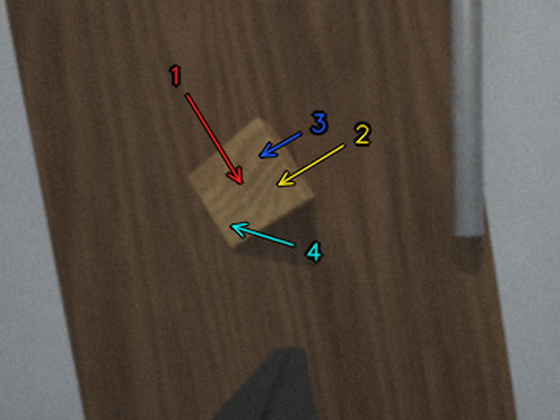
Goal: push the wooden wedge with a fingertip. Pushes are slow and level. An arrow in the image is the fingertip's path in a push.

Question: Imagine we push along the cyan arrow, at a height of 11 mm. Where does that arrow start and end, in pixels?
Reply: From (293, 245) to (232, 226)

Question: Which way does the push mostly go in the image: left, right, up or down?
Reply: left

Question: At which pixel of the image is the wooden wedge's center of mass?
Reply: (259, 179)

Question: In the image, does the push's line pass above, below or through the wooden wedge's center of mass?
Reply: Below it

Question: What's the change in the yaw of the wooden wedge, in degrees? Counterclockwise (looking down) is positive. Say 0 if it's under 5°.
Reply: -22
